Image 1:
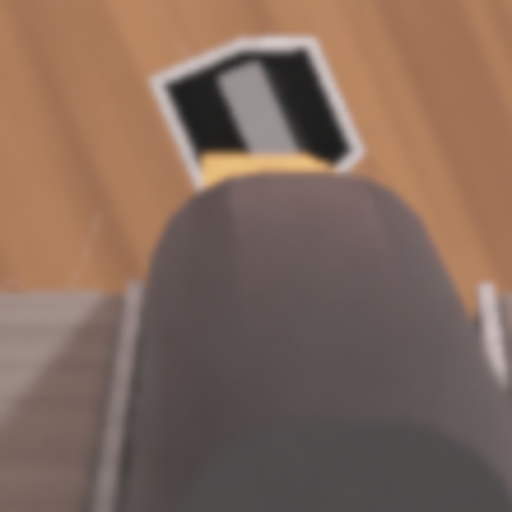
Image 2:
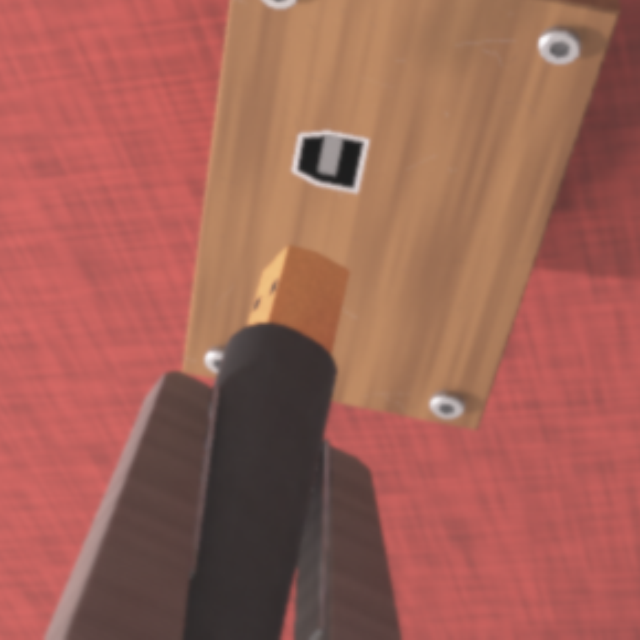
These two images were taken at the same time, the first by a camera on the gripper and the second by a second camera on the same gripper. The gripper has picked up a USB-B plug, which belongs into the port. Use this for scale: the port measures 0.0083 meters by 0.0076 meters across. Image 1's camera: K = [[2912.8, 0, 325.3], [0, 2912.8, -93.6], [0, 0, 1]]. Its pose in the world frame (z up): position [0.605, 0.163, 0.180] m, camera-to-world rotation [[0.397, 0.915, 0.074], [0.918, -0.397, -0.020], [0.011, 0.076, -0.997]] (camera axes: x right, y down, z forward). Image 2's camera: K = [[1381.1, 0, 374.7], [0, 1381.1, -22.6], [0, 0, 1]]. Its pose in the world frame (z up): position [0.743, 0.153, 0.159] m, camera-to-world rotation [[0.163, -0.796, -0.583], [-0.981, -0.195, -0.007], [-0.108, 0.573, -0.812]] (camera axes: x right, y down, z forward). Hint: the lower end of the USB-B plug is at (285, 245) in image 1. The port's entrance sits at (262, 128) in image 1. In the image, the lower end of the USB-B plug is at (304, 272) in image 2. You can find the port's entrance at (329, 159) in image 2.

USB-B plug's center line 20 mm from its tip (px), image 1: (302, 337)
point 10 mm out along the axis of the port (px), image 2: (318, 217)
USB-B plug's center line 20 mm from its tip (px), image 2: (265, 421)
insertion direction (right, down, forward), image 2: [0.11, -0.57, 0.81]
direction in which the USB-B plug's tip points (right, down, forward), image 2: [0.15, -0.57, 0.81]
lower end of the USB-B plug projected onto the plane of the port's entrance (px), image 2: (329, 145)
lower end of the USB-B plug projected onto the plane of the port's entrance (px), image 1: (286, 167)

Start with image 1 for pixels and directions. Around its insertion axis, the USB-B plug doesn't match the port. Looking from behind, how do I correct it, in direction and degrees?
Counter-clockwise by 24°

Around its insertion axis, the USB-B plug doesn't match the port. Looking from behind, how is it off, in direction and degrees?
Clockwise by 24°

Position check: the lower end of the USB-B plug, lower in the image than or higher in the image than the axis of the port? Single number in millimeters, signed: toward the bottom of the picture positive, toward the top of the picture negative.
2

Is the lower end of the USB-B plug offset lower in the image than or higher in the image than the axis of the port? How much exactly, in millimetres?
2 mm lower

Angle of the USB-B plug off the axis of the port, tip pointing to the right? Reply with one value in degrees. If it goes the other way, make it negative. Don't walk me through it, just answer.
-2

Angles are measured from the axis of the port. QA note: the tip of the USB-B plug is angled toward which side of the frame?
Left

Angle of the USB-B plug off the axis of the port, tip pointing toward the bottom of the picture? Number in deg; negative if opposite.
1

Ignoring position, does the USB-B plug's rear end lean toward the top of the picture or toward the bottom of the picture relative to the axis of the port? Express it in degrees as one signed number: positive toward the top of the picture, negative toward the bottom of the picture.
1
